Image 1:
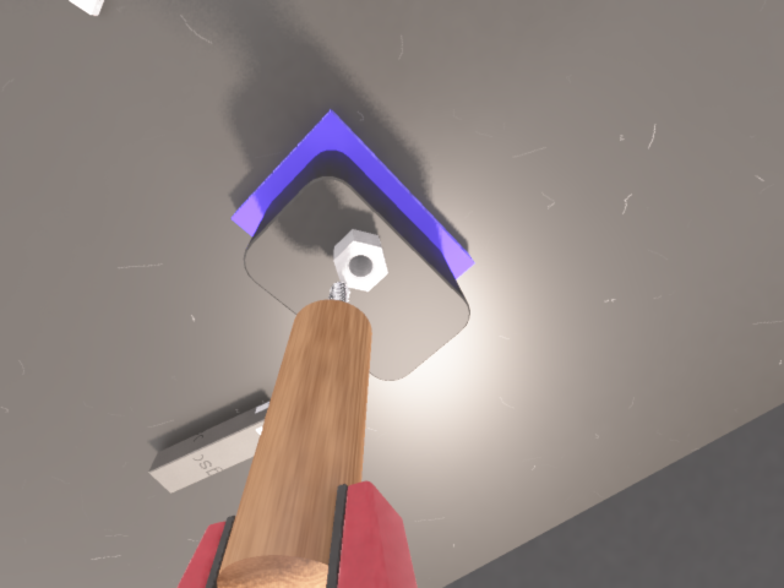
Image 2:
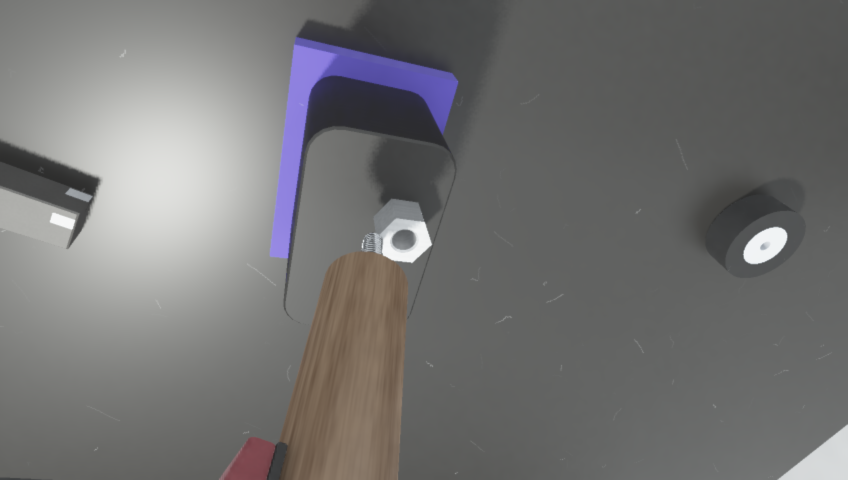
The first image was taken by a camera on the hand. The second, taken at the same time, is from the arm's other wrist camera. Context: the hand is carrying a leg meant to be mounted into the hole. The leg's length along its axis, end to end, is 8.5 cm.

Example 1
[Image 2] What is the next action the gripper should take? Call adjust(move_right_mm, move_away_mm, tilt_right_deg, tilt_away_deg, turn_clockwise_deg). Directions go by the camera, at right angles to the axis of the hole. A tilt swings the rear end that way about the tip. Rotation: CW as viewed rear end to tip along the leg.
adjust(8.9, 3.1, 10, 2, 0)
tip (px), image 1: (340, 289)
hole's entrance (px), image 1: (360, 266)
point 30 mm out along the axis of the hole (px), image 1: (364, 314)
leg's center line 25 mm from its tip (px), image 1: (330, 342)
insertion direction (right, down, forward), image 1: [-0.09, -0.44, 0.89]
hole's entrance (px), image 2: (404, 241)
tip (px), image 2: (373, 240)
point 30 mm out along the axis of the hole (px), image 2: (420, 308)
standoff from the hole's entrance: 1.3 mm
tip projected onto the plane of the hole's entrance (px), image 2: (373, 238)
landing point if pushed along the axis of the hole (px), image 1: (340, 287)

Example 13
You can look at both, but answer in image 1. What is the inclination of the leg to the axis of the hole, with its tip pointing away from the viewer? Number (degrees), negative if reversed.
-8

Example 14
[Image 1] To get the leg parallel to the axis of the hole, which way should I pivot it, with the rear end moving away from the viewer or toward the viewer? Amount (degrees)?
8° toward

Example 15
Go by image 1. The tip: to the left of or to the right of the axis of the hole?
left

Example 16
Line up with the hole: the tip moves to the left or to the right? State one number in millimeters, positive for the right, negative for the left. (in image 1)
6.5
